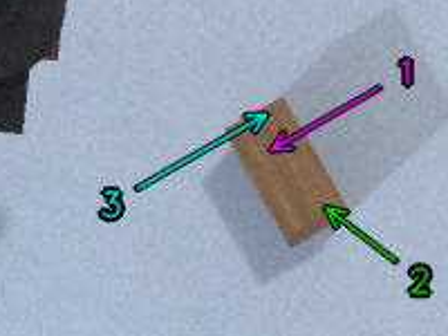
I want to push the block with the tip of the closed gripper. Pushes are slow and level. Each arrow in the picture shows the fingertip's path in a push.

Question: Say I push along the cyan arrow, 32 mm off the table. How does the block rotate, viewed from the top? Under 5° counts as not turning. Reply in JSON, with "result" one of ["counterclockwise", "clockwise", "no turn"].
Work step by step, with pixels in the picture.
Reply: The push goes from (137, 188) to (265, 114).
In the picture, it goes mostly right.
The center of mass is at (286, 174). Projected to the push's height, it's at (285, 168).
The push's line passes above the center of mass.
Pushing right, above the center of mass, turns it clockwise.
Answer: {"result": "clockwise"}
